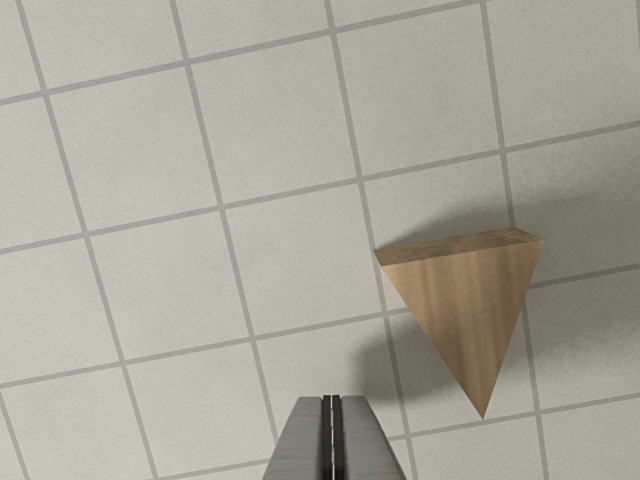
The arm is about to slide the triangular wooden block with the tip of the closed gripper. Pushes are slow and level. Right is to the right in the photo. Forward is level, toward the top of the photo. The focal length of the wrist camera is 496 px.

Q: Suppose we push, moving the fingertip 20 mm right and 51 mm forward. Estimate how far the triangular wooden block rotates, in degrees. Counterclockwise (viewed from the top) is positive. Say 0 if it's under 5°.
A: -48
